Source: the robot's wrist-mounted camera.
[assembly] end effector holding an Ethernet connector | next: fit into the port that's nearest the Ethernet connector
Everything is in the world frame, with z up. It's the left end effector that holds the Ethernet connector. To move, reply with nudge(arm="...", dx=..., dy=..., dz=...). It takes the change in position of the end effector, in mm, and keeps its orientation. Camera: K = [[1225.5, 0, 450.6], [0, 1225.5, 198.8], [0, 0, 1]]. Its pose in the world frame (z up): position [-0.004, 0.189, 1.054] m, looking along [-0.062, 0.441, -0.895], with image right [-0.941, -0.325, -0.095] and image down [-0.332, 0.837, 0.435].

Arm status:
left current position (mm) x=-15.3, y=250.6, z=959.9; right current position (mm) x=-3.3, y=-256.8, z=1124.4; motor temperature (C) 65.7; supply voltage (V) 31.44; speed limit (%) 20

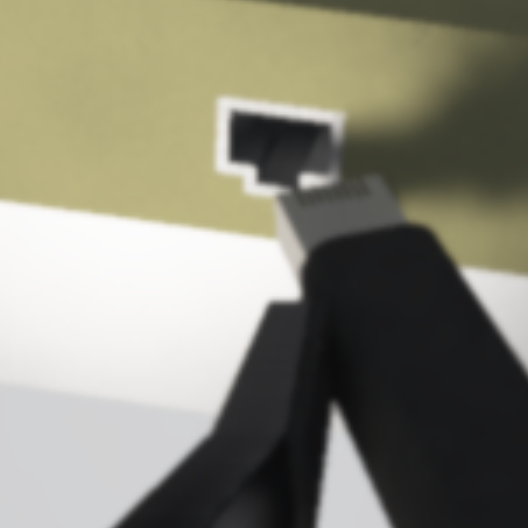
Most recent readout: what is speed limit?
20%
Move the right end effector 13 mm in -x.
nudge(arm="right", dx=-13.0, dy=0.0, dz=0.0)
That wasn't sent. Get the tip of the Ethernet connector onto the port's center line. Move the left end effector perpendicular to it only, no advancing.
nudge(arm="left", dx=7.8, dy=-1.6, dz=0.0)
